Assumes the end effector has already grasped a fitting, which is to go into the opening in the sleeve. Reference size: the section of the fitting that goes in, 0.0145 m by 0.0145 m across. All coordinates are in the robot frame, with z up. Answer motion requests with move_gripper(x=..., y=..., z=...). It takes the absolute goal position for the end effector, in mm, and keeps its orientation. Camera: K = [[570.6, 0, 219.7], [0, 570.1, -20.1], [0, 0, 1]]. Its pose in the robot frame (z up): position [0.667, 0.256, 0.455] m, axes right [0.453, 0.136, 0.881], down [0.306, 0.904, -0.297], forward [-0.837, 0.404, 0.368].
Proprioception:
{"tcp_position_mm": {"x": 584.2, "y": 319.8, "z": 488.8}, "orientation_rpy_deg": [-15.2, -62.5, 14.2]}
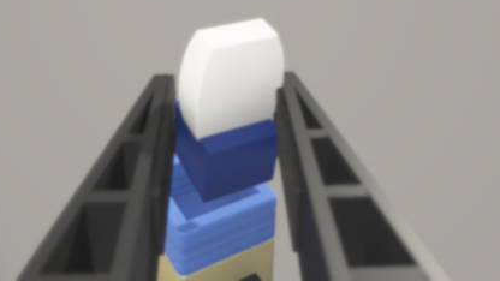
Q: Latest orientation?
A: [-15.2, -62.5, 14.2]
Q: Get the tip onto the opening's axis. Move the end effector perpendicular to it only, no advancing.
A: move_gripper(x=577.7, y=319.8, z=488.5)
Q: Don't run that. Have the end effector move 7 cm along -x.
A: move_gripper(x=514.2, y=319.8, z=488.8)
